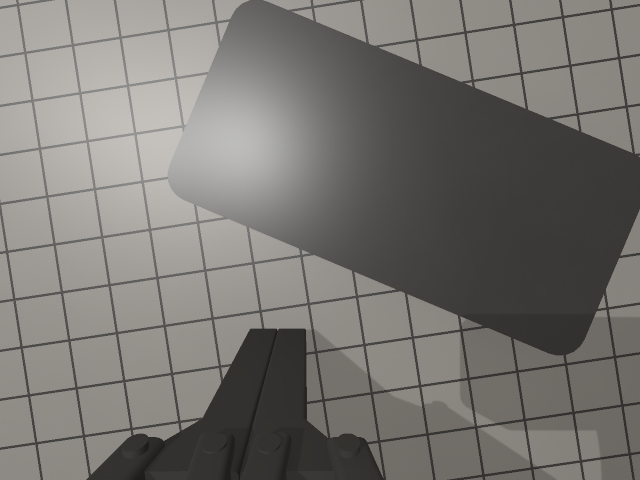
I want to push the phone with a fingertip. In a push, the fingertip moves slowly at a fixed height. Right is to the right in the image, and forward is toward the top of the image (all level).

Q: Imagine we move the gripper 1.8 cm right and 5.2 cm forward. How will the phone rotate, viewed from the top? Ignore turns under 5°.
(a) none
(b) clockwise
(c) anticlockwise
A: b
